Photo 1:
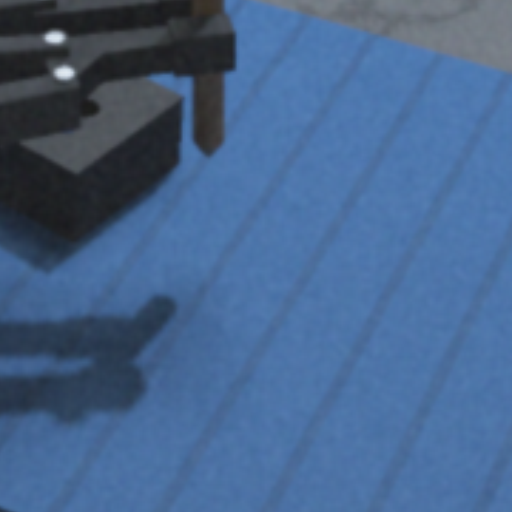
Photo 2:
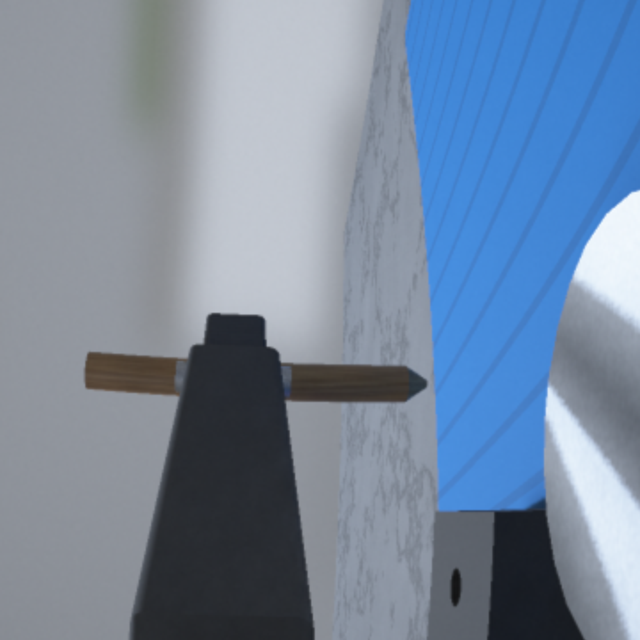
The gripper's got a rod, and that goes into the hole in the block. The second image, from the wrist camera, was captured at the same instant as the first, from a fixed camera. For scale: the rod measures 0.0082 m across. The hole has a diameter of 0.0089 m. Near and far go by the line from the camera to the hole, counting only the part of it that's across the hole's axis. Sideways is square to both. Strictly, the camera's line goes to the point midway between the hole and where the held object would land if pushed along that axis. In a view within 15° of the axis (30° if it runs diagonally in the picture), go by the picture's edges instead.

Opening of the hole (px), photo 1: (84, 107)
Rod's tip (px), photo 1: (208, 155)
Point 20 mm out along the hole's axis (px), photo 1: (87, 48)
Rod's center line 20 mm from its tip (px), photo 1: (208, 93)
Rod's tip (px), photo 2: (426, 383)
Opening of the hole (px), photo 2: (455, 587)
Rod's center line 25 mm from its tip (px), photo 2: (311, 382)
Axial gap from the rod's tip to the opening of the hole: 9 mm
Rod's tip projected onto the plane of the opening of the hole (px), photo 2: (467, 384)
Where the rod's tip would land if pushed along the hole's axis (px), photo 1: (206, 183)
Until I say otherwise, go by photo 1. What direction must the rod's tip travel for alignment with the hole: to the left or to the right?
Left
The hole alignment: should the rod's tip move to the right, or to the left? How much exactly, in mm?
34 mm left
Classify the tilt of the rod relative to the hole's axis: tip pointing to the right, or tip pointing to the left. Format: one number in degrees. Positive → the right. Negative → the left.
4
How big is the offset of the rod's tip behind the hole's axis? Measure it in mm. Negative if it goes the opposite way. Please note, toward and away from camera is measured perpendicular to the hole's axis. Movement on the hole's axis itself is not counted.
-30
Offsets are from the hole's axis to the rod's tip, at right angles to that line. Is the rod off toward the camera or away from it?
toward
